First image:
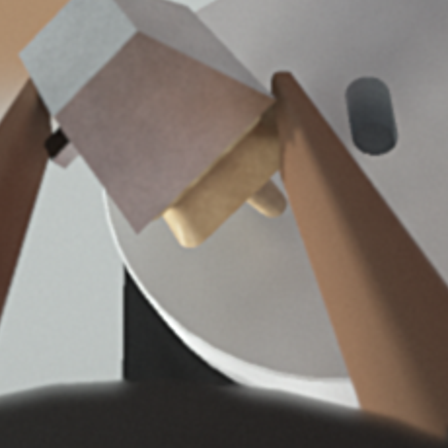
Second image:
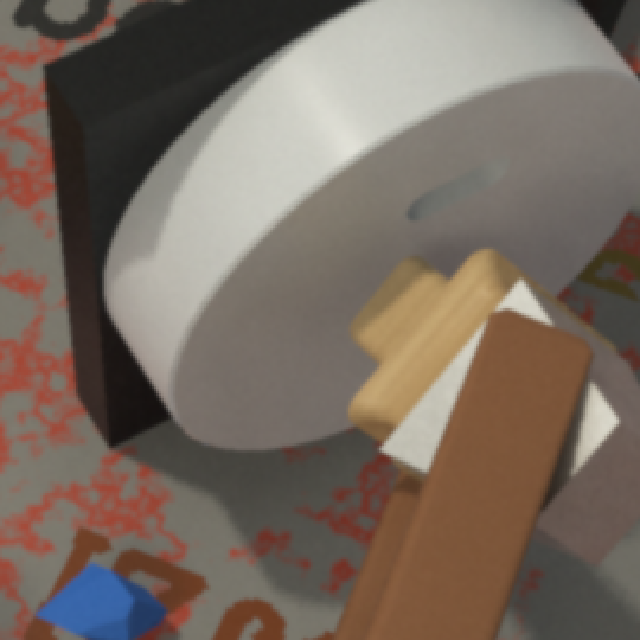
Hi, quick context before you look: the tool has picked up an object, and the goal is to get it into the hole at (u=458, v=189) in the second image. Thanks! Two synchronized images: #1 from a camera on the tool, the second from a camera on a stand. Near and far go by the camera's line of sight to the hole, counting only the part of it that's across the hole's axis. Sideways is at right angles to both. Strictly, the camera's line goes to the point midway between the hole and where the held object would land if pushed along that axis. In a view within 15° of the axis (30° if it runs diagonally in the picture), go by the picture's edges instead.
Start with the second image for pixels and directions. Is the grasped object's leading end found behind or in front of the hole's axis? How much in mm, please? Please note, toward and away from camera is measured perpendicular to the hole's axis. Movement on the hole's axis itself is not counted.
Behind, 3.3 mm
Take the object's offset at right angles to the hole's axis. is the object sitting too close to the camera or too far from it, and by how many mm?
too far from the camera, 3.3 mm
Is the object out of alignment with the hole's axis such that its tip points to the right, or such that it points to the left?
Left
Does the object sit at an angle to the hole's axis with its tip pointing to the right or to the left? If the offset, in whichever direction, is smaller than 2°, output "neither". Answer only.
Left
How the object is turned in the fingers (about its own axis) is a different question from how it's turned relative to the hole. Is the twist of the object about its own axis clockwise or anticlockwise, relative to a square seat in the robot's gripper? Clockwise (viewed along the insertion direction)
Anticlockwise
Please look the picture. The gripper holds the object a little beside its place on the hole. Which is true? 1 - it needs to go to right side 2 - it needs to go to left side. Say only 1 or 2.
1
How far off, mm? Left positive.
20.2 mm
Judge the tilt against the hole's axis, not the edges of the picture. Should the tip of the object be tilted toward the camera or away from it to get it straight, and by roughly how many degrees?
Toward the camera, 19°
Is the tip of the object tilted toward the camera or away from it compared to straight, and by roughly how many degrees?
Away from the camera, 19°
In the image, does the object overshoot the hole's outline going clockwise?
No.
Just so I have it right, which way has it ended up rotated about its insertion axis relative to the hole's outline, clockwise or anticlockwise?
Anticlockwise
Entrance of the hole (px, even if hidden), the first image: [214, 133]
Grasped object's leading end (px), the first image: [260, 186]
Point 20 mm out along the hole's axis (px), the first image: [195, 90]
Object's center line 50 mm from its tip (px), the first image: [113, 73]
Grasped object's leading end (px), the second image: [385, 297]
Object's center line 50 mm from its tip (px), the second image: [564, 457]
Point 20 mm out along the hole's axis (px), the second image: [523, 278]
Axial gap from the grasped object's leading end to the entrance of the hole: 6.9 mm
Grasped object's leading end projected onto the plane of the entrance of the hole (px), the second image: [364, 266]
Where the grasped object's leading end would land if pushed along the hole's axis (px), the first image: [265, 200]
